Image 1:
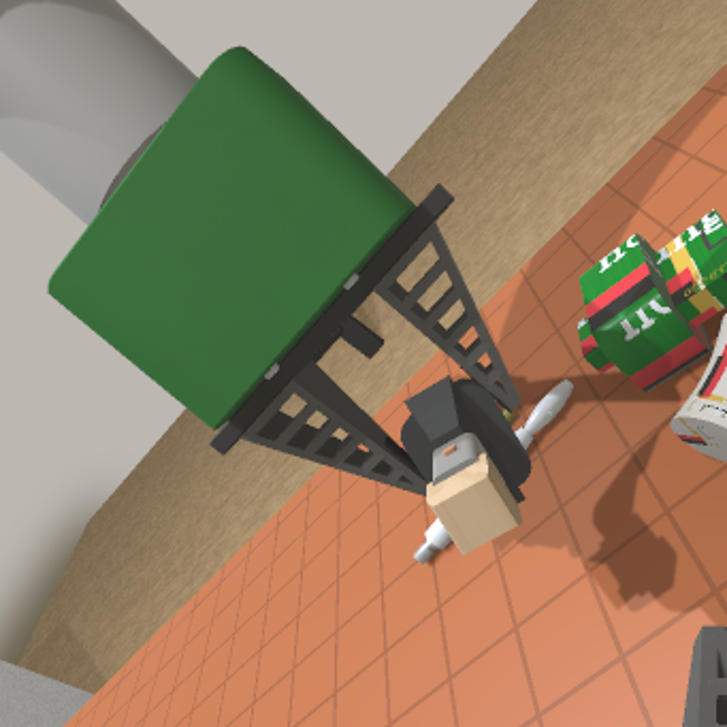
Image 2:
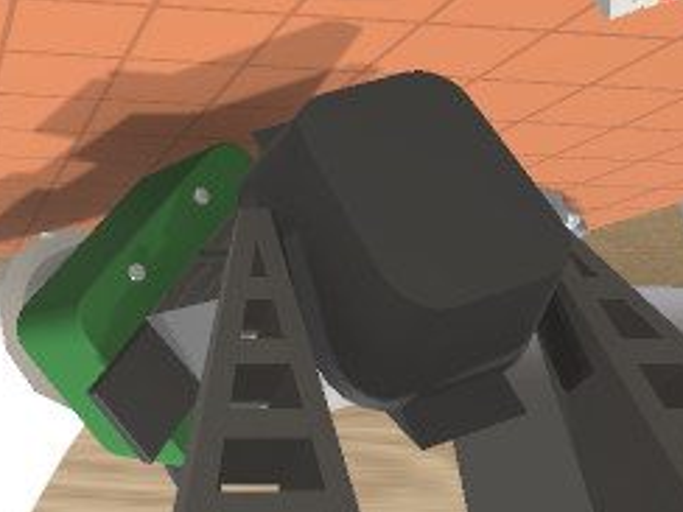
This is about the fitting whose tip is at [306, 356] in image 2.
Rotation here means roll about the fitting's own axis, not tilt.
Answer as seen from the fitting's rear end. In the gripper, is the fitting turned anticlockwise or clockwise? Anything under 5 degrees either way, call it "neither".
anticlockwise
